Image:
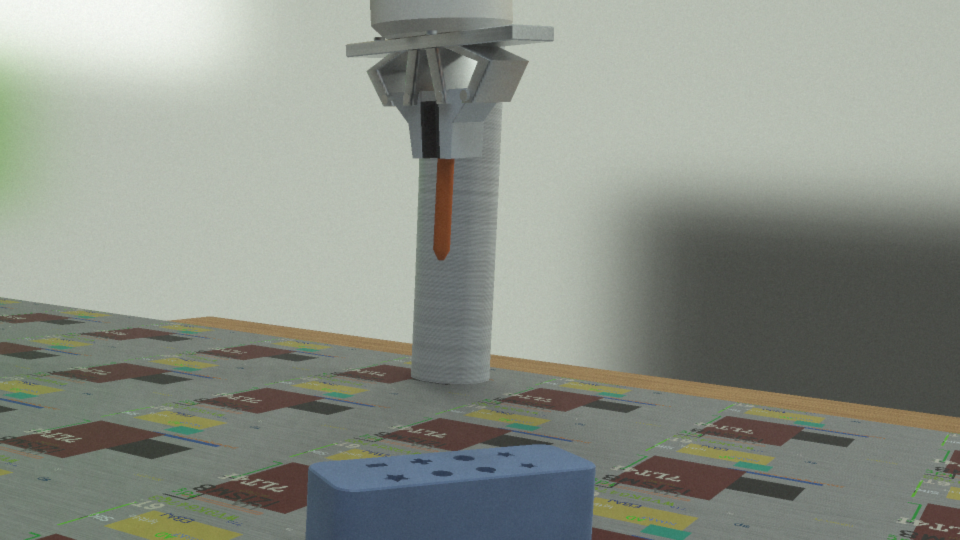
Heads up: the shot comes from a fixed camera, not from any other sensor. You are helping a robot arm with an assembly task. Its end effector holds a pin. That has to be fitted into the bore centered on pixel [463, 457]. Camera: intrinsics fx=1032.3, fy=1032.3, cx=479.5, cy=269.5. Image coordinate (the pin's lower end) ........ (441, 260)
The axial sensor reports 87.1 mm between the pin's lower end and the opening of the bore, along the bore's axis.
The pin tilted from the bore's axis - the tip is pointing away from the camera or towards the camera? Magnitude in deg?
0 deg
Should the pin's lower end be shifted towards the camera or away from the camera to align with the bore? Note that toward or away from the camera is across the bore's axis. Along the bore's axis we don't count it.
Towards
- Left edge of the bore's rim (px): (452, 457)
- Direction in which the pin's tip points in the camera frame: [-0.05, 1.00, 0.07]
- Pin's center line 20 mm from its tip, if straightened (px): (443, 214)
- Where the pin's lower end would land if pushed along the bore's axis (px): (431, 454)
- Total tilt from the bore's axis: 0 deg
